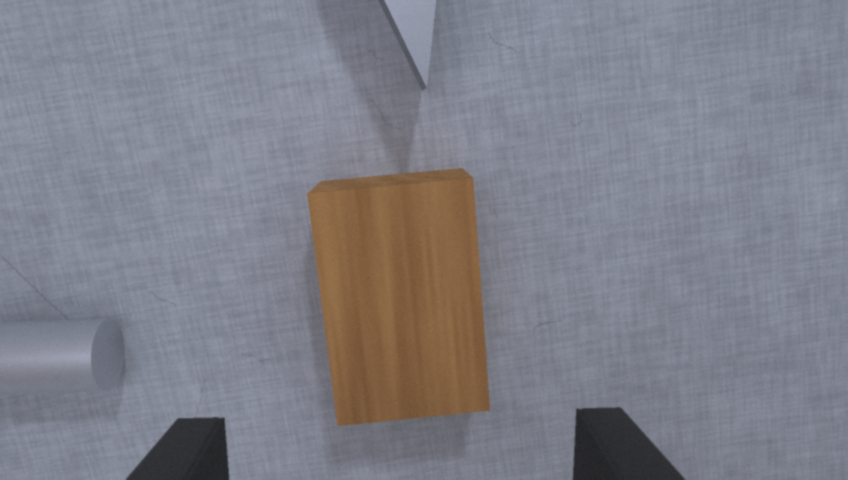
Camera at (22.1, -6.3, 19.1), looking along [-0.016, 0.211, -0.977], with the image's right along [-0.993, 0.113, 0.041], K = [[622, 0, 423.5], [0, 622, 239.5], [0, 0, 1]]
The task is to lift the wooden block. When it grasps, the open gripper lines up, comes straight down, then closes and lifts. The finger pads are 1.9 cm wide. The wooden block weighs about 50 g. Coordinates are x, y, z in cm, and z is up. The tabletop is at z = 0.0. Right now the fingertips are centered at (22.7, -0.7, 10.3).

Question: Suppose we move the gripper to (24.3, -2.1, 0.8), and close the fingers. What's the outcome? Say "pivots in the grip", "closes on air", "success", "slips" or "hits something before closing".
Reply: hits something before closing

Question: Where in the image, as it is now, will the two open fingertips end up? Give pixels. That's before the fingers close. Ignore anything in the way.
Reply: (251, 258) and (430, 256)

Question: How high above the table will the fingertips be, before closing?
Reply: 0.8 cm

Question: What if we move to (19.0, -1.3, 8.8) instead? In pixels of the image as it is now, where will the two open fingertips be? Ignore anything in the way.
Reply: (453, 369) and (748, 363)
